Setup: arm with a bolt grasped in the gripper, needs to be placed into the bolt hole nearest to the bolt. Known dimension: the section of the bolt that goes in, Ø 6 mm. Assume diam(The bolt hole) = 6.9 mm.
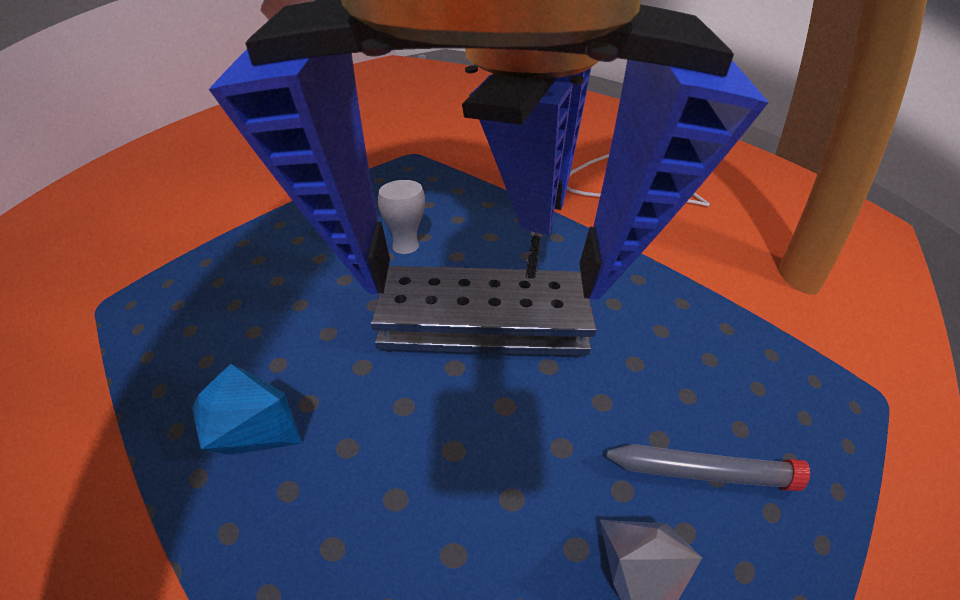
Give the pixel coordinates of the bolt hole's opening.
(526, 302)

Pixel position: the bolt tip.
(530, 278)

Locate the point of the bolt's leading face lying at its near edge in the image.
(530, 279)

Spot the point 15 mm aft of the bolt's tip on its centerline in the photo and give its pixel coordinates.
(534, 249)

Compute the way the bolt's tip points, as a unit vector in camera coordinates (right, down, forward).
[-0.13, 0.98, 0.17]

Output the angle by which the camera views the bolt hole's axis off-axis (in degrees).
48.7

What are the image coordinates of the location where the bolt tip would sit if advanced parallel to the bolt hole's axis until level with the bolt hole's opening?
(527, 303)

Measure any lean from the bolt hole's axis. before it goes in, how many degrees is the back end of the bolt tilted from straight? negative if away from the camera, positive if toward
-31.8°

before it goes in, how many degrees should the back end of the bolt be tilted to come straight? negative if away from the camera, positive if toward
+31.8°

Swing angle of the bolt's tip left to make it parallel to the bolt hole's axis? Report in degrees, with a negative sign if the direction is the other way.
-1.8

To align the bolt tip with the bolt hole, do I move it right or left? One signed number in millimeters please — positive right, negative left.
-0.6
